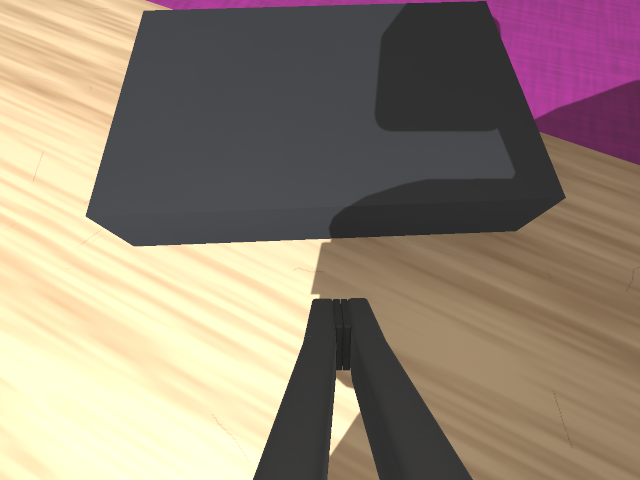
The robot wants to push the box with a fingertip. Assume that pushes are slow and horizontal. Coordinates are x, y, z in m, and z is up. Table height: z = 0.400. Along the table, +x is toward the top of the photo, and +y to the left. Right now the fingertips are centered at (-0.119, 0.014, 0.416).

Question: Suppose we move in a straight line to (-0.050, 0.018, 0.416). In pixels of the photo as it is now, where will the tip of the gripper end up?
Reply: (325, 149)

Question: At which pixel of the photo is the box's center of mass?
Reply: (321, 115)

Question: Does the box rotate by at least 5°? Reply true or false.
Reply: false

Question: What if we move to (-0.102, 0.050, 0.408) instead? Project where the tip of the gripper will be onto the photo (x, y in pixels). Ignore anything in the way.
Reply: (241, 275)
